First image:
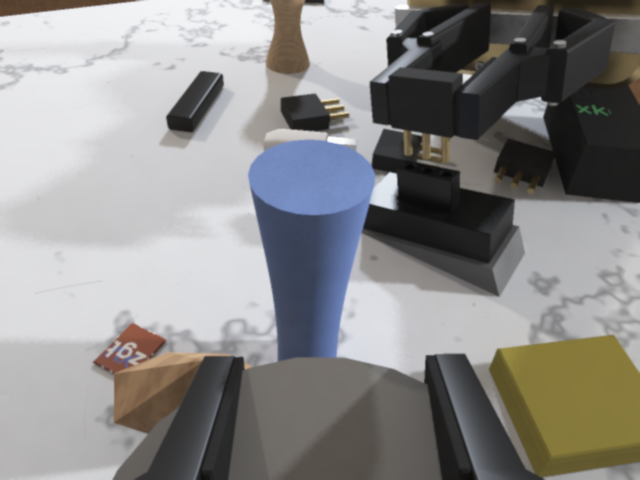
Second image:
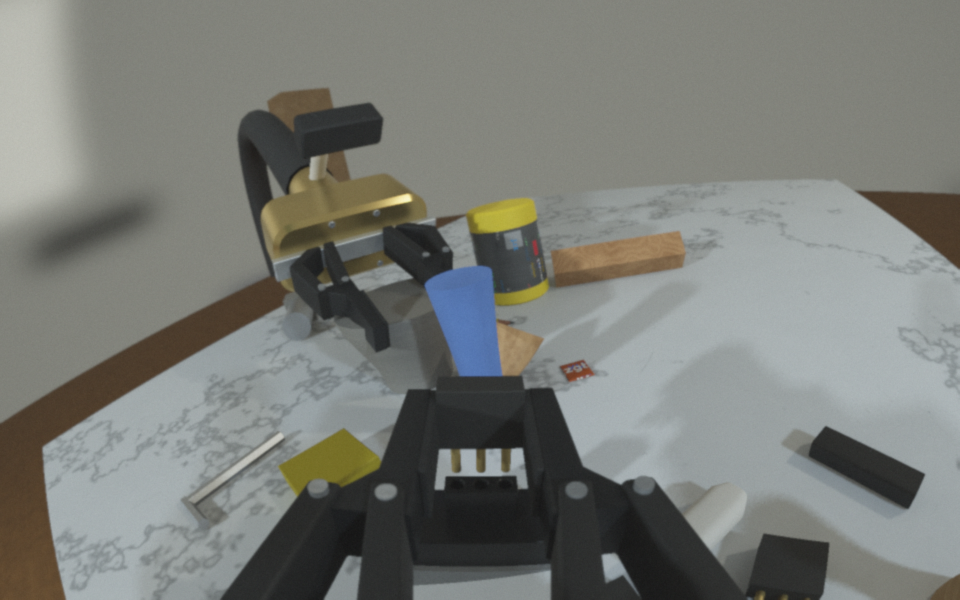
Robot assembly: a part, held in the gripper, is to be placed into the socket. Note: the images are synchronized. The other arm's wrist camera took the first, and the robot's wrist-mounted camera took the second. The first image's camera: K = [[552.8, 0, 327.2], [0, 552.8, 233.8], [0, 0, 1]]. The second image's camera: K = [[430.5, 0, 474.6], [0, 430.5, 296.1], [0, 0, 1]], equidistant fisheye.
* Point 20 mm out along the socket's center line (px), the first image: (426, 123)
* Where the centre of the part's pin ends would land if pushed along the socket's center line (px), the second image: (481, 482)
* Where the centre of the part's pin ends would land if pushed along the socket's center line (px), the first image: (426, 170)
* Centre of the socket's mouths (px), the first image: (427, 169)
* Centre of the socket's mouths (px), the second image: (481, 483)
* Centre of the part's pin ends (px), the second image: (481, 469)
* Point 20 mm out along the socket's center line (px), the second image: (480, 438)
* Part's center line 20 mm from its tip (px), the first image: (425, 109)
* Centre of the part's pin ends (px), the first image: (426, 157)
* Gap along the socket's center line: 5.9 mm
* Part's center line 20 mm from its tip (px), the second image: (480, 421)
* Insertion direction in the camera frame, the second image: [0.01, 0.94, 0.34]
